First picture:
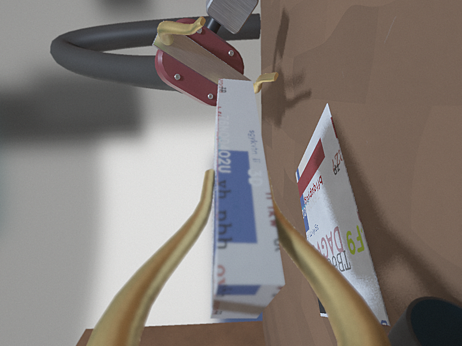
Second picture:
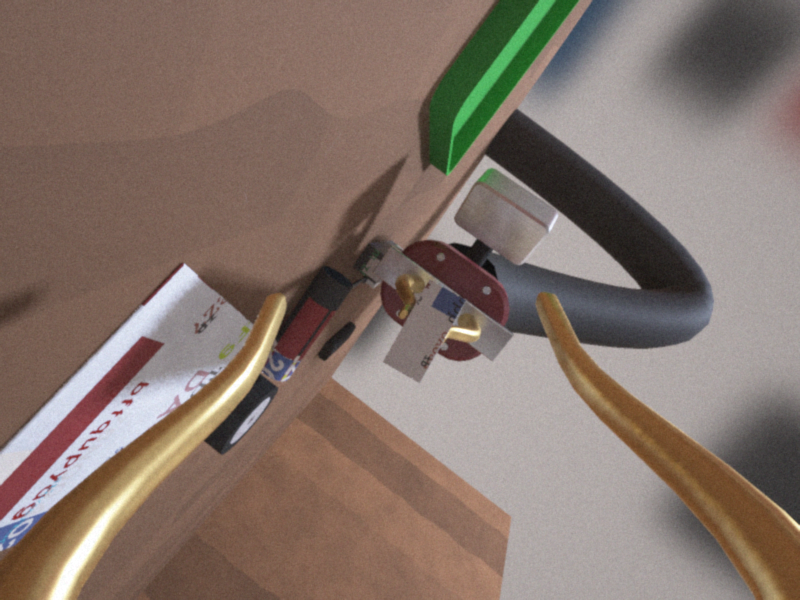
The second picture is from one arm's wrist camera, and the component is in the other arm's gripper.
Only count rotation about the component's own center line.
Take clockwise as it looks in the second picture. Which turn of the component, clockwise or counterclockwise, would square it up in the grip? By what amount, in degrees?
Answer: clockwise, 7°
